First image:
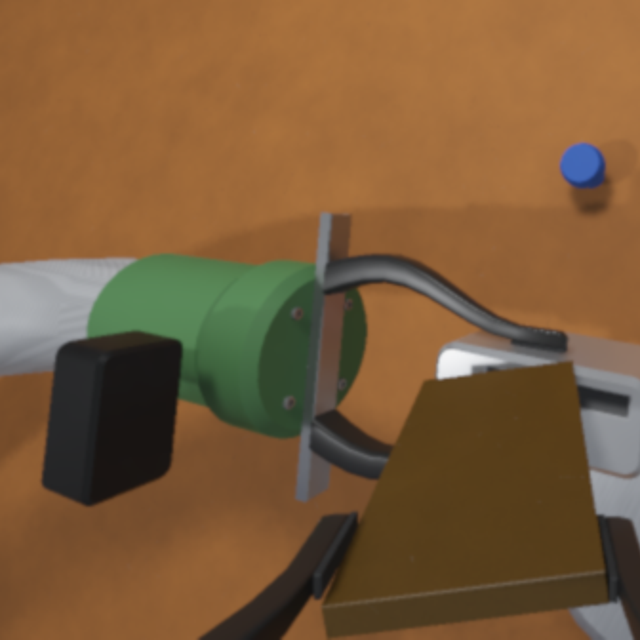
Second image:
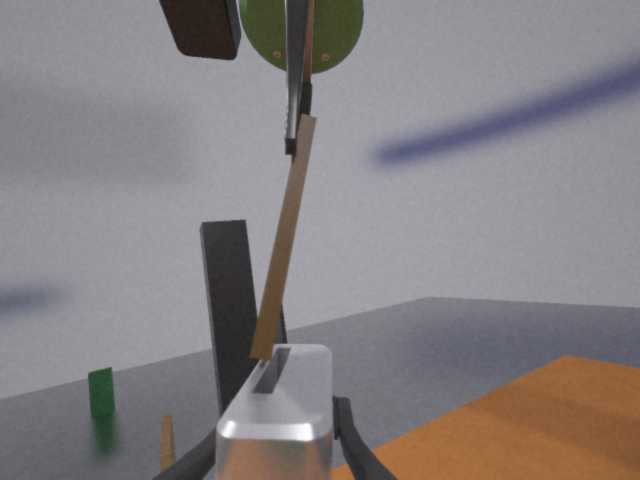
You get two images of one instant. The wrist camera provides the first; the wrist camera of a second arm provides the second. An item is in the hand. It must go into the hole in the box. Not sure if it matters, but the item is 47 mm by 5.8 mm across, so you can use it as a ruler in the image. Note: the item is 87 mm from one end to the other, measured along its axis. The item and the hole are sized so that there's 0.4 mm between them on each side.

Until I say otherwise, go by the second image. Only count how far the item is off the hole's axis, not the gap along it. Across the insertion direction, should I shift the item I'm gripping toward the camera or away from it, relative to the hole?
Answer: I should shift it away from the camera.
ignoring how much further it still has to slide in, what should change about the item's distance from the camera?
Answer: make it farther
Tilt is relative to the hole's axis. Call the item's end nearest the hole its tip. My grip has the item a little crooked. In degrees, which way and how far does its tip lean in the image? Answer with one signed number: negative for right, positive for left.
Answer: 11°
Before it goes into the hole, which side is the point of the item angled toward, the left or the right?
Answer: It's angled toward the left.
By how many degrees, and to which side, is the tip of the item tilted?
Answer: 11° to the left
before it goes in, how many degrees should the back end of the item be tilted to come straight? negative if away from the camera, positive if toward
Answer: +18°
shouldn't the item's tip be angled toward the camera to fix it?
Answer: no
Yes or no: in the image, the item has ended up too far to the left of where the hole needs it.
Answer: Yes
